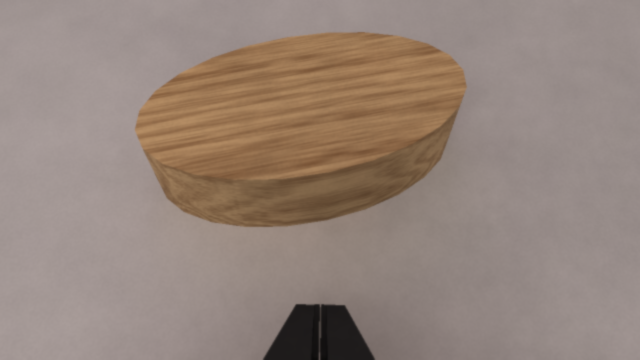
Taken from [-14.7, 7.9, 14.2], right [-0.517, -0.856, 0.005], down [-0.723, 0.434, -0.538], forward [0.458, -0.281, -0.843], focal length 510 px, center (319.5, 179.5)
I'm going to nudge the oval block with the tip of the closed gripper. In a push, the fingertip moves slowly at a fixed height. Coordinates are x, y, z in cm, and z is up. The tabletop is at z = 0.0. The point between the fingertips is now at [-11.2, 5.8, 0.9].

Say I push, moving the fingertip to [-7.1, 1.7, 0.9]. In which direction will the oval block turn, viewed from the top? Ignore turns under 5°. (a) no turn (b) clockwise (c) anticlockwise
c
